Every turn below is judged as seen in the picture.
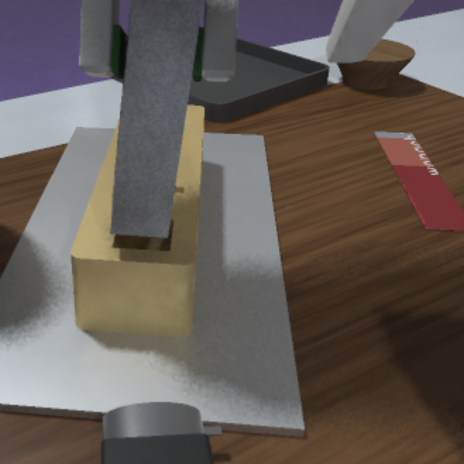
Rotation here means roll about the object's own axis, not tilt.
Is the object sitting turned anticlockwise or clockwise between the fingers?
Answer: anticlockwise
